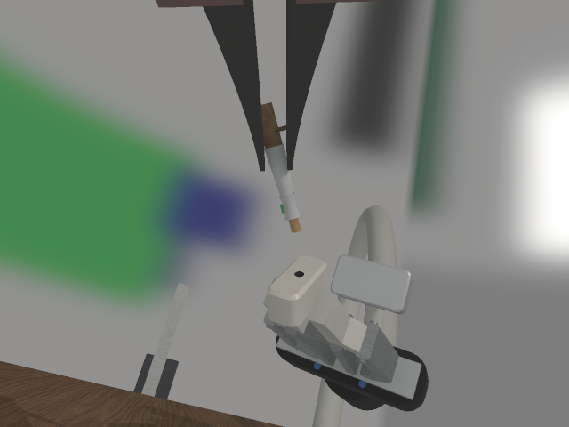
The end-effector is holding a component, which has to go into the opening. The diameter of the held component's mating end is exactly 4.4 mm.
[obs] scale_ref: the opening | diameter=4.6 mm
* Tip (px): (296, 231)
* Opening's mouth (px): (299, 274)
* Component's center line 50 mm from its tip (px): (267, 121)
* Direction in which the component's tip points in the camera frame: [0.25, 0.94, 0.22]
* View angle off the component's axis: 74°
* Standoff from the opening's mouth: 20.5 mm
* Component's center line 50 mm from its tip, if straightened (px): (294, 120)
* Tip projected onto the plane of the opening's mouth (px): (297, 269)

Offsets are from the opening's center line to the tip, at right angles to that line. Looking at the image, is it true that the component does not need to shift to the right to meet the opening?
No

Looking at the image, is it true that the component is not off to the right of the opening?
Yes

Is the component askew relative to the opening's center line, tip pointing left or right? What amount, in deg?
Right, 13°

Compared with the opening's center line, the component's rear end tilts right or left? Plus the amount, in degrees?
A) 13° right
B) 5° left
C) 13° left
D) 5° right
C

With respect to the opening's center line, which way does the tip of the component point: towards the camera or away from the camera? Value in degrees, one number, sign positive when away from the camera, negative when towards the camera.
-11

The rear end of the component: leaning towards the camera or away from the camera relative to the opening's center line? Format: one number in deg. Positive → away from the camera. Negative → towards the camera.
+11

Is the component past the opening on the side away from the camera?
Yes

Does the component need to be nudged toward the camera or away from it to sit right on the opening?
Toward it
